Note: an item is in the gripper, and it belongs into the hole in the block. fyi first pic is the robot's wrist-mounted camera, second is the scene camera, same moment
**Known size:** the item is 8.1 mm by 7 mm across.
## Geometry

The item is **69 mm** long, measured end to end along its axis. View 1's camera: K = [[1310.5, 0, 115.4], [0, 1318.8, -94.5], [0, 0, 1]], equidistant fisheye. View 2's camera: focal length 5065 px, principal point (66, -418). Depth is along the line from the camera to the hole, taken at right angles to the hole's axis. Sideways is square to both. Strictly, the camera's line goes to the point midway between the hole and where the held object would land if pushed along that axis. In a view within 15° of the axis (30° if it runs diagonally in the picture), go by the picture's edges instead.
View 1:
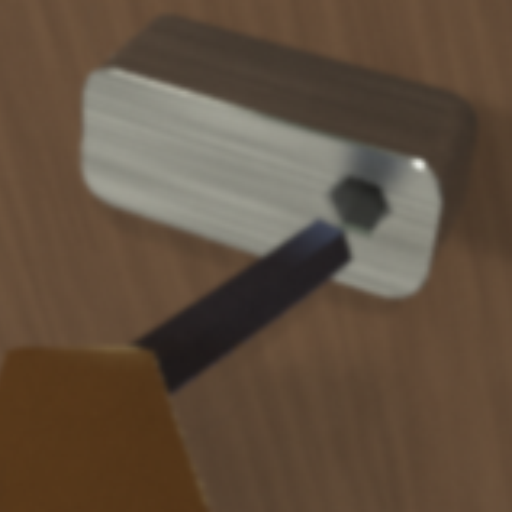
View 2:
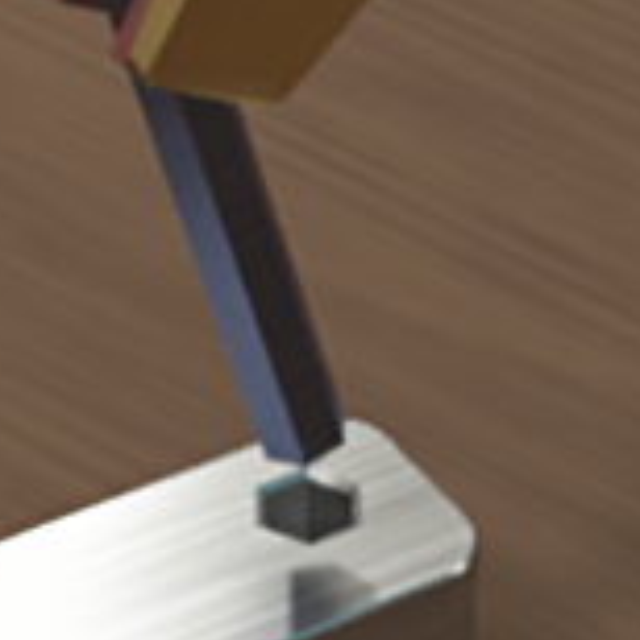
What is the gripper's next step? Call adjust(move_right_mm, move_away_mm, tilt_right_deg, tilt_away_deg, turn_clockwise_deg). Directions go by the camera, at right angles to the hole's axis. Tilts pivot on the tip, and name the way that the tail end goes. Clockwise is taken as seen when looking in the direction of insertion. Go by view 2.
adjust(0.2, 1.3, 14, 4, 0)
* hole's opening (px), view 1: (358, 206)
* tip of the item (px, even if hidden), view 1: (329, 245)
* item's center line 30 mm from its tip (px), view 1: (180, 350)
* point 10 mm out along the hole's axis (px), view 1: (331, 247)
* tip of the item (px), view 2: (306, 439)
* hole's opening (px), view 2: (308, 505)
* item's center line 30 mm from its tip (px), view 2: (215, 179)
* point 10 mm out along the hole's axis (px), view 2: (307, 415)
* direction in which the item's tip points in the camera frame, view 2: [0.27, 0.80, 0.53]
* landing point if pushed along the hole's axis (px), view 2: (306, 515)
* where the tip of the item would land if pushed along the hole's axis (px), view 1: (352, 210)
